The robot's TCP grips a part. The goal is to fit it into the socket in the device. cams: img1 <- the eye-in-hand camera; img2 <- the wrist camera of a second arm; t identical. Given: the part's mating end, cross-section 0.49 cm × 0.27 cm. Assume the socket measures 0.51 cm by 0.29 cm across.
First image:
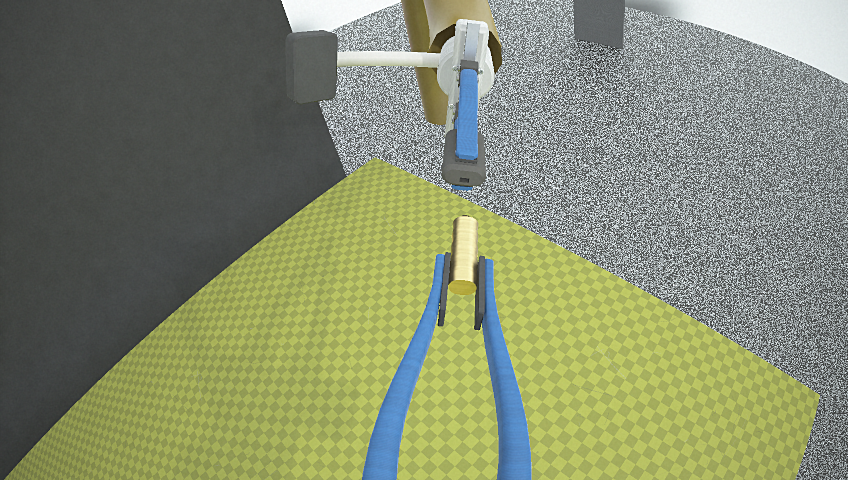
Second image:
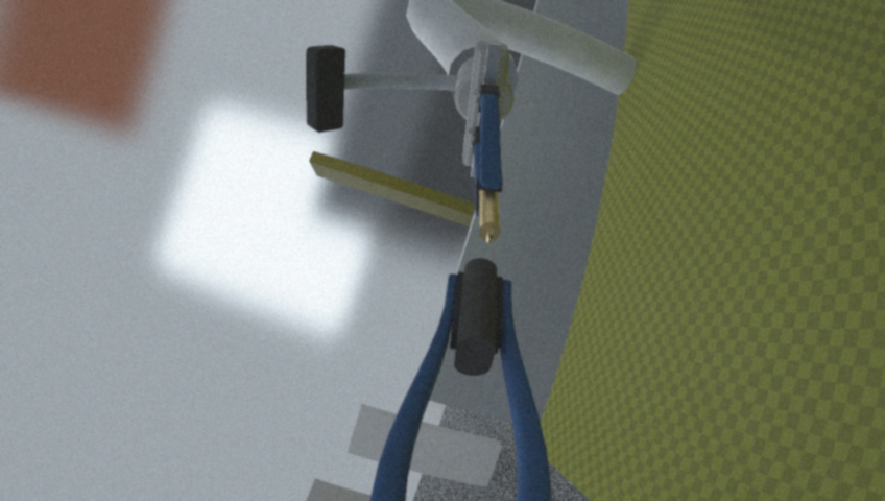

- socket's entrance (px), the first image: (464, 180)
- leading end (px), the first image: (465, 216)
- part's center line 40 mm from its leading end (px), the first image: (462, 276)
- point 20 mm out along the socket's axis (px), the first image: (463, 203)
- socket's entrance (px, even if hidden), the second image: (483, 277)
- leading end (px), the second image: (490, 240)
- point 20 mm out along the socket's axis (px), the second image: (484, 246)
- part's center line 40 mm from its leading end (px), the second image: (488, 192)
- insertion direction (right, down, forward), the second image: [-0.11, 0.66, -0.74]
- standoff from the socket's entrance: 26.3 mm
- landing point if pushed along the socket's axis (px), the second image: (489, 280)
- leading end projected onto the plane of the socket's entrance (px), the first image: (466, 184)
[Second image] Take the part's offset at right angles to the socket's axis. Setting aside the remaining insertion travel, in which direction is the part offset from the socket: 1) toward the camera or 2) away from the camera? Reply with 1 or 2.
2
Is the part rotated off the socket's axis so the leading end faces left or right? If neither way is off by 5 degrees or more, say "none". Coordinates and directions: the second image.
none
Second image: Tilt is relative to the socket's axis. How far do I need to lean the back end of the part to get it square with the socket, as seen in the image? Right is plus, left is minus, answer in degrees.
2°
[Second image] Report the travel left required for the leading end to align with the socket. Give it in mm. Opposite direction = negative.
2.6
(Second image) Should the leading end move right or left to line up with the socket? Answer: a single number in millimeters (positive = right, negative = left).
-2.6
